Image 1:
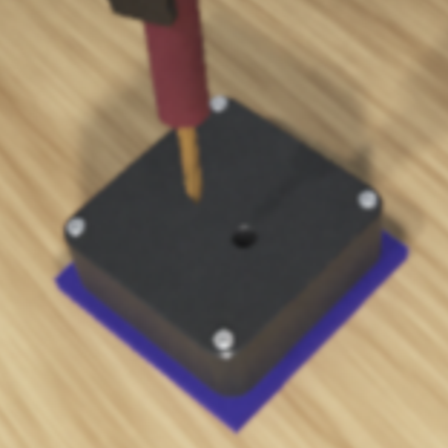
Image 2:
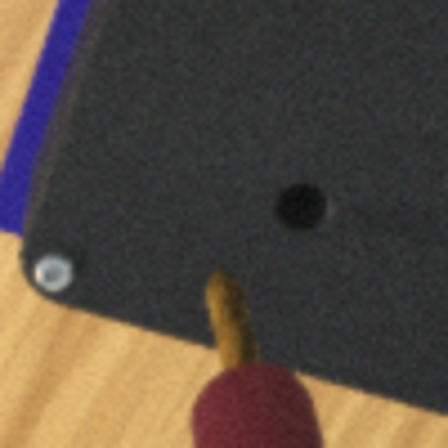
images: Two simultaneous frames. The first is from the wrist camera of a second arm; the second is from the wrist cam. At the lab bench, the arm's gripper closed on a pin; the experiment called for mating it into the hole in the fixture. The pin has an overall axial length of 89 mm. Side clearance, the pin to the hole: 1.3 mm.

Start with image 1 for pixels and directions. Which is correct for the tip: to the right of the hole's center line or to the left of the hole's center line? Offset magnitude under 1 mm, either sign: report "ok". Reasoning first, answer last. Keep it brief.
Tip at (196, 204), hole at (244, 237)
Gap along the axis ≈ 27.7 mm
Pushed straight in, it lands at (208, 263)
Its miss has a component of 39.6 px to the left
Scale that way ≈ 3.52 px/mm
Offset = 39.6 / 3.52 = 11.2 mm
So: Left

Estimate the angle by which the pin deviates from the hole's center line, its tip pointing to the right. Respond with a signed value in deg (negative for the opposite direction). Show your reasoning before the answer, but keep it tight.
Tip at (196, 204)
50 mm back along its center line: (177, 59)
If it were straight, that would be at (170, 71)
The difference has a component of 8.0 px to the right
At about 4.45 px/mm, that's 8.0 / 4.45 = 1.8 mm
Its back end leans asin(1.8 / 50) = 2° that way, so its tip points to the left
So: -2

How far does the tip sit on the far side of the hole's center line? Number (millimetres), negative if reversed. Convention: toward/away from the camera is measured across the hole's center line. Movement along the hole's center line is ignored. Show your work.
Image 1: tip at (196, 204), hole at (244, 237)
Image 2: tip at (219, 267), hole at (303, 209)
Let g be the gap along the axis, d the offset away from image 1's camera, and s the offset to the right in image 1
s ≈ -11.3 mm
In image 1 it looks 10.3 mm out along the axis: 0.58 g + 0.81 d + 0.03 s = 10.3
In image 2 it looks 5.4 mm out along the axis: 0.44 g - 0.36 d + 0.82 s = 5.4
Solving: g = 27.8 mm, d = -6.8 mm
So: -6.8

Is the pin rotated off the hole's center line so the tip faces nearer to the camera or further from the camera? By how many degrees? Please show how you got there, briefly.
If it were straight, the pin would be seen about 38° from end-on
It's seen about 42° from end-on
Its back end leans 42 - 38 = 4° further from the camera, so its tip points nearer to the camera
So: Nearer, 4°
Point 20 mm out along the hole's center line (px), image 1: (238, 194)
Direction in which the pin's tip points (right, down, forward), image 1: [0.01, 0.49, 0.87]
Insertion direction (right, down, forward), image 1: [0.03, 0.42, 0.91]
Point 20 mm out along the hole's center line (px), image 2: (313, 279)
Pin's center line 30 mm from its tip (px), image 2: (248, 397)
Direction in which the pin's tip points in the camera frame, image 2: [-0.15, -0.37, 0.92]
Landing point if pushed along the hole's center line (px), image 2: (214, 170)

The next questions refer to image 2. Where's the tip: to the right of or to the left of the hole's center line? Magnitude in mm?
Left, 11.2 mm

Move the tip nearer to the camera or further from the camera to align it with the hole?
Further

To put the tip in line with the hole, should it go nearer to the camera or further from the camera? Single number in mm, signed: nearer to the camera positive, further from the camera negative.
-7.0
